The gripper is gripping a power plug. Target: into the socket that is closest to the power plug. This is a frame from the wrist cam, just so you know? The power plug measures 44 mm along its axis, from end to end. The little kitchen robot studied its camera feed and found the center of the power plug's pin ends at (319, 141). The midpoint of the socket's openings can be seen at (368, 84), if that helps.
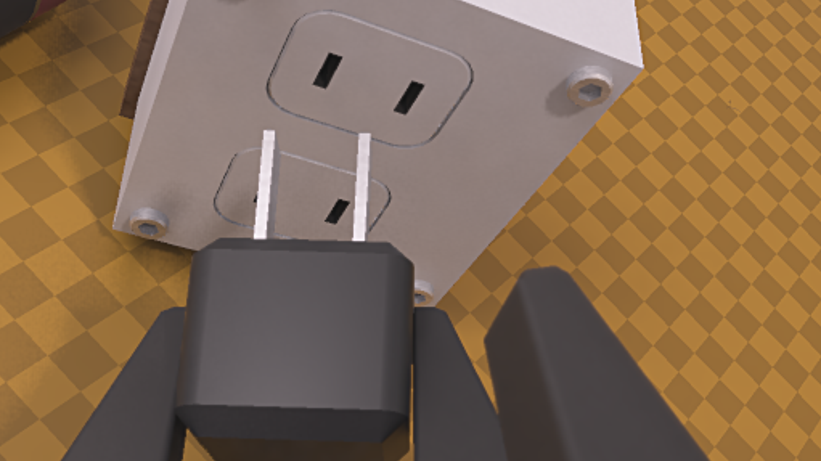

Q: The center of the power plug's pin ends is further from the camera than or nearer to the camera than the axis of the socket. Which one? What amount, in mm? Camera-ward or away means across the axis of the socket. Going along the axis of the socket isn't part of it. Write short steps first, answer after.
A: Tip at (319, 141), socket at (368, 84)
Gap along the axis ≈ 12.9 mm
Pushed straight in, it lands at (324, 73)
Its miss has a component of 8.0 px nearer to the camera
Scale that way ≈ 5.06 px/mm
Offset = 8.0 / 5.06 = 1.6 mm
=> 1.6 mm nearer
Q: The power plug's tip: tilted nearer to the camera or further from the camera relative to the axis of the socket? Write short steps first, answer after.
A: Tip at (319, 141)
30 mm back along its center line: (304, 348)
If it were straight, that would be at (304, 330)
The difference has a component of 22.1 px further from the camera
At about 4.09 px/mm, that's 22.1 / 4.09 = 5.4 mm
Its rear end leans asin(5.4 / 30) = 10° that way, so its tip points nearer to the camera
=> nearer
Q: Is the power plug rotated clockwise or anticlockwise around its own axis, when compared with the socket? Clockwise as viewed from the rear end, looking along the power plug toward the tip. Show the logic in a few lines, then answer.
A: Across its tip, its midline runs from (267, 140) to (371, 143)
Matched to the socket, that would run from (269, 129) to (367, 154)
So it's rolled about 24° anticlockwise
=> anticlockwise
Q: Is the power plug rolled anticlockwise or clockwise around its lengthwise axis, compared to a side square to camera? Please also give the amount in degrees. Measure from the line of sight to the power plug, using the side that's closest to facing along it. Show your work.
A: Across its tip, its midline runs from (267, 140) to (371, 143)
Square to the camera, that would run from (266, 137) to (371, 146)
So it's rolled about 7° anticlockwise
=> 7 degrees anticlockwise
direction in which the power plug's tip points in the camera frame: [0.03, -0.94, 0.34]
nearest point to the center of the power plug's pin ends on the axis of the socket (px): (365, 153)
